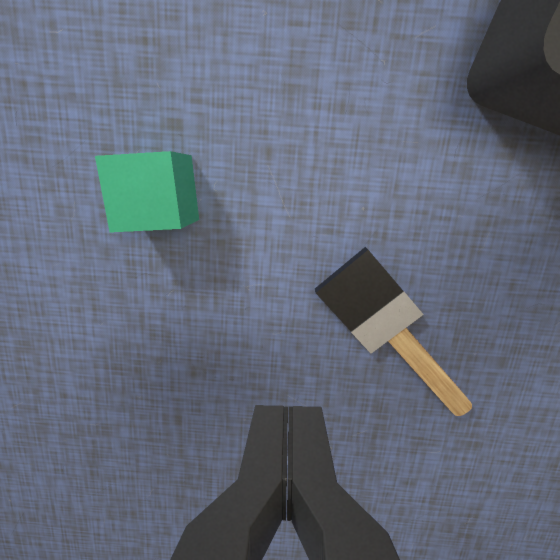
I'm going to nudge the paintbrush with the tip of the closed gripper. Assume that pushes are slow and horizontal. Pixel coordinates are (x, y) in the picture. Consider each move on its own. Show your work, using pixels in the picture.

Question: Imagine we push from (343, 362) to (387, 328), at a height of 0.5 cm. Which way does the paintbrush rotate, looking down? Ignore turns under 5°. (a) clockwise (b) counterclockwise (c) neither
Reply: Center of mass: (391, 327)
The line of the push goes through the center of mass.
That leaves almost no lever to turn it.
Answer: c

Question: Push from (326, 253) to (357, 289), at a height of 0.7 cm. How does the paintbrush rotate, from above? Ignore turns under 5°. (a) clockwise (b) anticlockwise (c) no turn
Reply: Center of mass: (391, 327)
The line of the push goes through the center of mass.
That leaves almost no lever to turn it.
Answer: c
